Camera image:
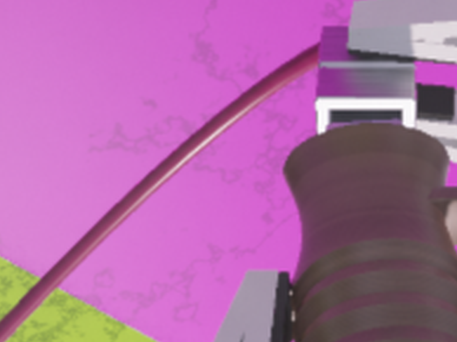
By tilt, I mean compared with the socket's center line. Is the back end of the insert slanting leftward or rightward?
It slants rightward.

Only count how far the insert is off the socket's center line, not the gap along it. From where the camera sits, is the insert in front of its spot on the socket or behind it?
in front
